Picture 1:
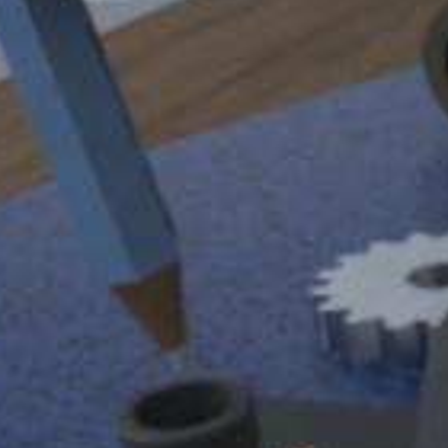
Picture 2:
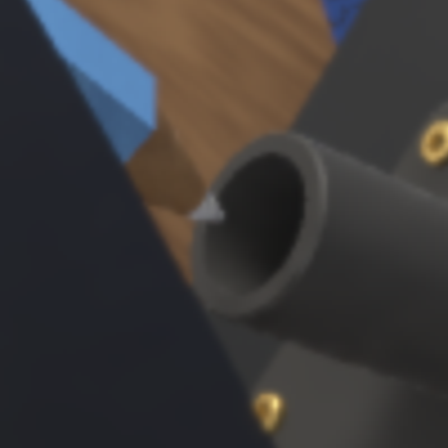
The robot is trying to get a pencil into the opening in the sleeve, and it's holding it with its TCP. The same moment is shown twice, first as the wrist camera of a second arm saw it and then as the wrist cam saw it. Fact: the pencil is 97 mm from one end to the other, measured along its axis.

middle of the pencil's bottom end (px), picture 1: (185, 370)
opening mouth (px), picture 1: (183, 405)
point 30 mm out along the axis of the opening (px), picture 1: (138, 149)
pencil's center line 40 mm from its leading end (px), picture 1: (47, 35)
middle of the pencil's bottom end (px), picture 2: (218, 218)
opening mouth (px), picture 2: (253, 223)
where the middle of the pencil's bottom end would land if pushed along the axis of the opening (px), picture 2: (255, 233)
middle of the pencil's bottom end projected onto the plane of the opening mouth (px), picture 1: (190, 402)
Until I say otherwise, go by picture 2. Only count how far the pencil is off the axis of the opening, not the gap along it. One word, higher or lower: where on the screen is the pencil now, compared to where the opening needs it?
lower
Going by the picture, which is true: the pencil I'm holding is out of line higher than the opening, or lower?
lower
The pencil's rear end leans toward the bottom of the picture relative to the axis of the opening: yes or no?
no
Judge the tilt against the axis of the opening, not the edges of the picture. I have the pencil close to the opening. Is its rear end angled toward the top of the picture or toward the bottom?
Top
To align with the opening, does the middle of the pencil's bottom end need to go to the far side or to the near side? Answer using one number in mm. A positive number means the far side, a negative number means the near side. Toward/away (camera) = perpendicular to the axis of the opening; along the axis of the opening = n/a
0.7
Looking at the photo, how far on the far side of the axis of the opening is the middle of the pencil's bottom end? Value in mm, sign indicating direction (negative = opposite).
-0.7
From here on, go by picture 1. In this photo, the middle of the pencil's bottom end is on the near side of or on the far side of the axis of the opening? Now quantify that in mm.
far side, 0.5 mm
